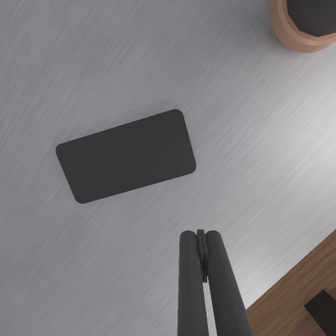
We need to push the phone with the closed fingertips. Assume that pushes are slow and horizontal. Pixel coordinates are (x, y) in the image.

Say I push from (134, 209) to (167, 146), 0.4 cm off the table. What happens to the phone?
It slides, and turns counterclockwise by about 25° (seen from above).
